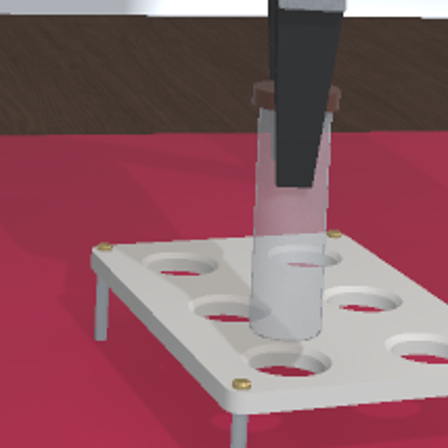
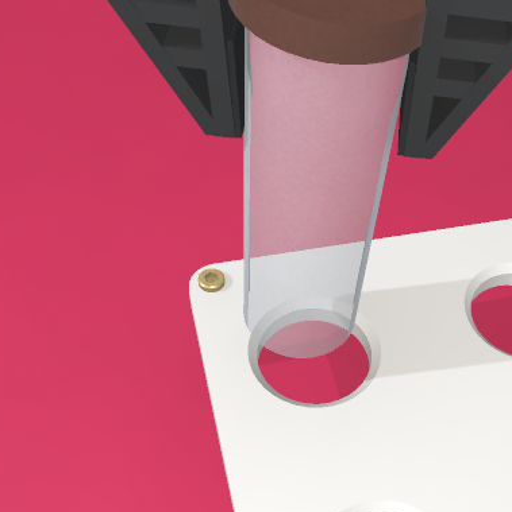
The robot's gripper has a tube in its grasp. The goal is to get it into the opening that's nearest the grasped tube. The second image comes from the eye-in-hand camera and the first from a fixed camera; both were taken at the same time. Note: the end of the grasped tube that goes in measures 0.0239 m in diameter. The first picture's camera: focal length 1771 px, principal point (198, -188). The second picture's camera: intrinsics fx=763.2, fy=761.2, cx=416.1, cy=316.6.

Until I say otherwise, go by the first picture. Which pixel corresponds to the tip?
(284, 331)
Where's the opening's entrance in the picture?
(286, 359)
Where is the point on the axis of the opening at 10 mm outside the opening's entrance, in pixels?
(288, 330)
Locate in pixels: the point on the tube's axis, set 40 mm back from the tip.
(290, 210)
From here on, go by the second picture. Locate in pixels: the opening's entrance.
(315, 349)
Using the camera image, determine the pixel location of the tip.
(300, 314)
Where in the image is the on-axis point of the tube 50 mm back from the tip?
(318, 137)
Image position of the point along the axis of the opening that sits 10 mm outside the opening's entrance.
(317, 324)
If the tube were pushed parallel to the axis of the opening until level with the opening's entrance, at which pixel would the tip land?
(298, 342)
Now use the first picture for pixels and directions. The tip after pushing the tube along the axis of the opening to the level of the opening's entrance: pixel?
(283, 364)
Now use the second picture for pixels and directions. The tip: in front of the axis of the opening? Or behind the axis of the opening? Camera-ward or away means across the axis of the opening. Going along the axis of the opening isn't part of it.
behind
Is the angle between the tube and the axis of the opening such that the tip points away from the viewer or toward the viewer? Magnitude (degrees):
toward, 0.1 degrees
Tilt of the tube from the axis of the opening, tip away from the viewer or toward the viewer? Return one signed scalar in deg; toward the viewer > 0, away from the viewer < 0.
0.1
